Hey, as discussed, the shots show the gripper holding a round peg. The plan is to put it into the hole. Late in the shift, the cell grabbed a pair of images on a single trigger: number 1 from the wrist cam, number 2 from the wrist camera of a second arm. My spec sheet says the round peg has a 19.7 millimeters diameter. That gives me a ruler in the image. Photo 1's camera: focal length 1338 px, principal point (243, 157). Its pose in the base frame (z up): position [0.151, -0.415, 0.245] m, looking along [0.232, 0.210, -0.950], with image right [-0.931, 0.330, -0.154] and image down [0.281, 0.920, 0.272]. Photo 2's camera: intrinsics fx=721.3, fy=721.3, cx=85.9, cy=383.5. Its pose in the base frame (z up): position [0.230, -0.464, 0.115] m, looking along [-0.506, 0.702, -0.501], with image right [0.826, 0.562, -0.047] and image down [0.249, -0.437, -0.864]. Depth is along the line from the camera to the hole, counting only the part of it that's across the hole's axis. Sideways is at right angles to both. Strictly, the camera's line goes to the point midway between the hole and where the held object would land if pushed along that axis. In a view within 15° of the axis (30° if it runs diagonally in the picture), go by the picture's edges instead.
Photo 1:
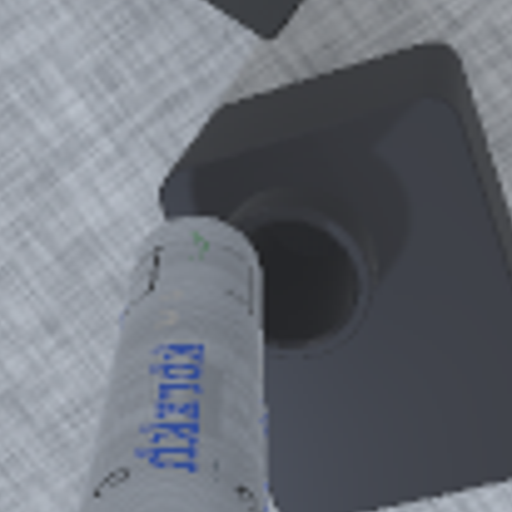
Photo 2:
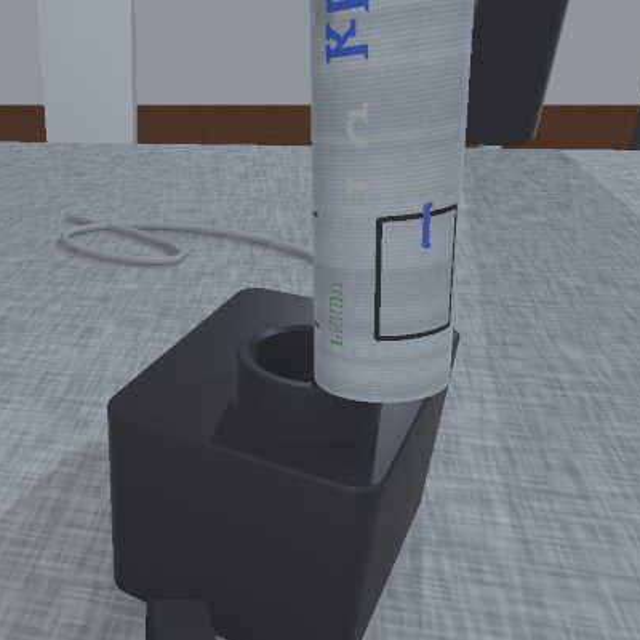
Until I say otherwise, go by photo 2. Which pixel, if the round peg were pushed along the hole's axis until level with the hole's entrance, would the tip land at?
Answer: (378, 385)
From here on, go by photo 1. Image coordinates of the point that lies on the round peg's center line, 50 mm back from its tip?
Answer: (181, 430)
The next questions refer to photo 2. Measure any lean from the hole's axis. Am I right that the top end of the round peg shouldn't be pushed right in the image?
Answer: No
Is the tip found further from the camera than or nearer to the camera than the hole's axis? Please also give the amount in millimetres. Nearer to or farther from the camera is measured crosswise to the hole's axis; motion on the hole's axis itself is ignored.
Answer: Nearer, 8.7 mm
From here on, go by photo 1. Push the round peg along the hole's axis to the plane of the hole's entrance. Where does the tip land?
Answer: (198, 272)
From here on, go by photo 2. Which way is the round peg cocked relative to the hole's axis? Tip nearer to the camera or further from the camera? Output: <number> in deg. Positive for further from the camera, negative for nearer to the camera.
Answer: -5
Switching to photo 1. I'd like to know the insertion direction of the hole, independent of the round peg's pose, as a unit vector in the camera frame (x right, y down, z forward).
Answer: [0.15, -0.27, 0.95]
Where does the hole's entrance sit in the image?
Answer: (288, 284)
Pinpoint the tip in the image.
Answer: (196, 276)
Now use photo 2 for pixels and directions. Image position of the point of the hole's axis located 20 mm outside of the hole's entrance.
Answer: (325, 241)
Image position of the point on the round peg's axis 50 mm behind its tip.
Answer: (388, 26)
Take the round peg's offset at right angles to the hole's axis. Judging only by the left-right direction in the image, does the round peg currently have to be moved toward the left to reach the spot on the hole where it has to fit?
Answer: Yes
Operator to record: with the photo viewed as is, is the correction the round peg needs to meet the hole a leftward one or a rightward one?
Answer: Leftward
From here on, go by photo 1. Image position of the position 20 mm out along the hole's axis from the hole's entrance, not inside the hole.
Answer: (271, 336)
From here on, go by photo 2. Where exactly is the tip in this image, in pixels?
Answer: (380, 376)
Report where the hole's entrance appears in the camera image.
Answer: (311, 352)
